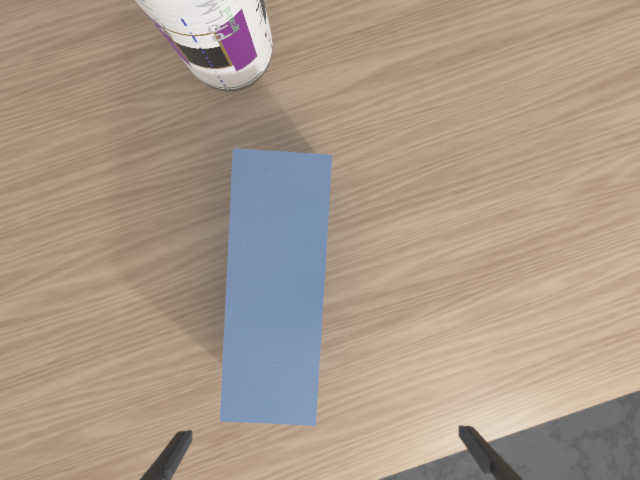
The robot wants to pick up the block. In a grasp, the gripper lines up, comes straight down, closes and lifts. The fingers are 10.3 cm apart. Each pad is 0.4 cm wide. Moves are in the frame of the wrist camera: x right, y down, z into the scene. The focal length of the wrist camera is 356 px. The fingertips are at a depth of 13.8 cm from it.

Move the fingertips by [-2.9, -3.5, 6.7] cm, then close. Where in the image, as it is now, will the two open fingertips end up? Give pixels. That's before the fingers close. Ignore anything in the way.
[185, 309] and [363, 307]

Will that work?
No

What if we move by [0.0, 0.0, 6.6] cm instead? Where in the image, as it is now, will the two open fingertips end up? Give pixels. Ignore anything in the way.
[234, 371] and [413, 369]

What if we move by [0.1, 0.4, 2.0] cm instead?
[211, 420] and [443, 416]

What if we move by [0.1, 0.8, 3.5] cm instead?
[220, 411] and [432, 407]

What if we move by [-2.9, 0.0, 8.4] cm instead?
[194, 360] and [360, 358]
